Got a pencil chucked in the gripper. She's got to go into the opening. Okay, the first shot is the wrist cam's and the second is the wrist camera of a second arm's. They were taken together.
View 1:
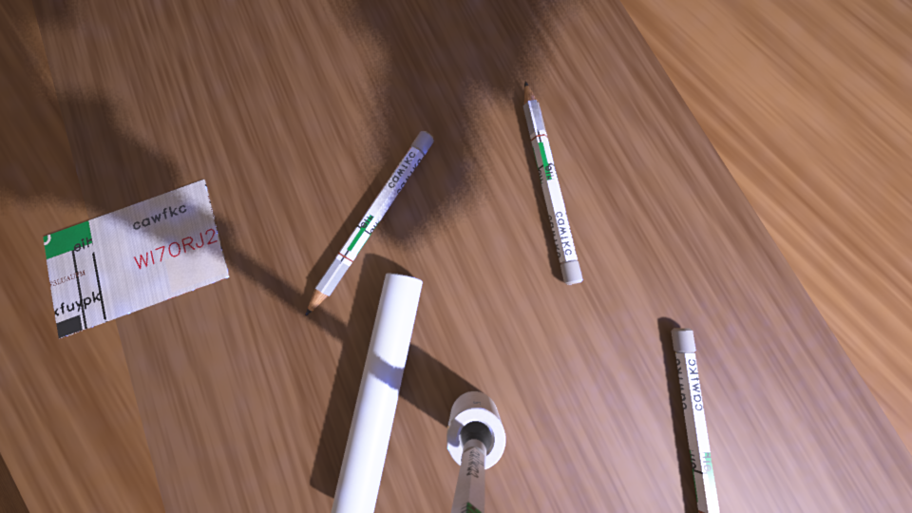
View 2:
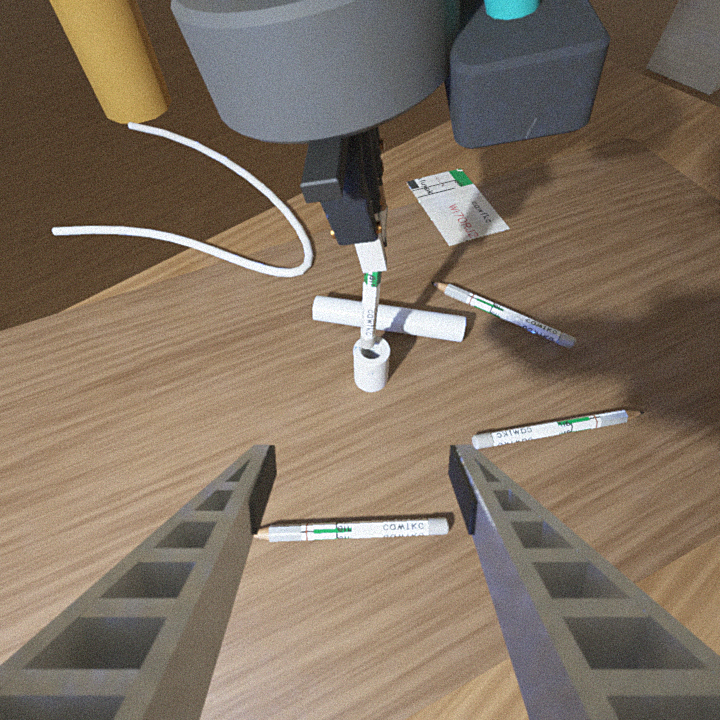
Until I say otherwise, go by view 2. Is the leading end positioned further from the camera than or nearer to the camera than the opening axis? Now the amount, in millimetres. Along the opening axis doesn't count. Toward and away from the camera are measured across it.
0 mm
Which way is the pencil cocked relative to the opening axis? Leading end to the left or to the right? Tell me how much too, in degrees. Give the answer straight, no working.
Left, 2°
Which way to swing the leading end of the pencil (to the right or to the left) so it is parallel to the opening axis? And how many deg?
Right, 2°
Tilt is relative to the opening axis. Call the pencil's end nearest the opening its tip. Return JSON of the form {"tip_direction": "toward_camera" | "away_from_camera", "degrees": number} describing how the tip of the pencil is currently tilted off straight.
{"tip_direction": "toward_camera", "degrees": 3}
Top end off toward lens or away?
away
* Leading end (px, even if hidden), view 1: (474, 451)
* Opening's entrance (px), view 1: (475, 439)
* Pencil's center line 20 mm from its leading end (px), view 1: (472, 472)
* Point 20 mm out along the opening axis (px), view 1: (476, 459)
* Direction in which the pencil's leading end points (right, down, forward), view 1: [0.08, 0.22, 0.97]
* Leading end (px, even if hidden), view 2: (367, 344)
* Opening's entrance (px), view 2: (371, 349)
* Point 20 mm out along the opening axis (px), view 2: (372, 329)
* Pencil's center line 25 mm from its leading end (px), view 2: (369, 316)
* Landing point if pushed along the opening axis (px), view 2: (367, 349)
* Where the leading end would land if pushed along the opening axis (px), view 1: (474, 446)
